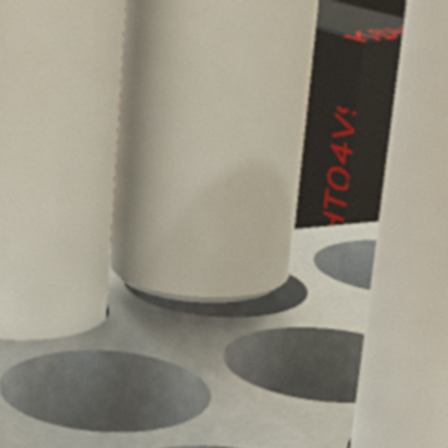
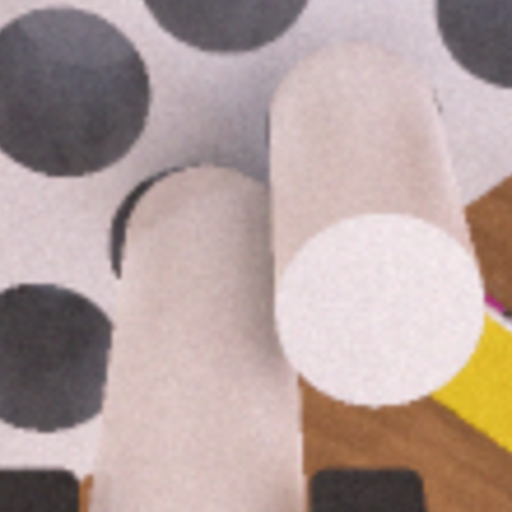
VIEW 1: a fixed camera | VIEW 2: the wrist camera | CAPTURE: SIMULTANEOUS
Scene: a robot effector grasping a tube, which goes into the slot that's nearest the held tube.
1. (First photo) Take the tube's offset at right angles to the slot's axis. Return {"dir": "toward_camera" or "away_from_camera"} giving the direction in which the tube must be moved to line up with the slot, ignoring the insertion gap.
{"dir": "away_from_camera"}
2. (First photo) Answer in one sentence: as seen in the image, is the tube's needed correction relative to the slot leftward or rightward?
Its needed correction is rightward.
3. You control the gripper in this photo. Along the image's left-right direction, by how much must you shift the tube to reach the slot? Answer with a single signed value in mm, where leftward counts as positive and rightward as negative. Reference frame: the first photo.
-2.2 mm
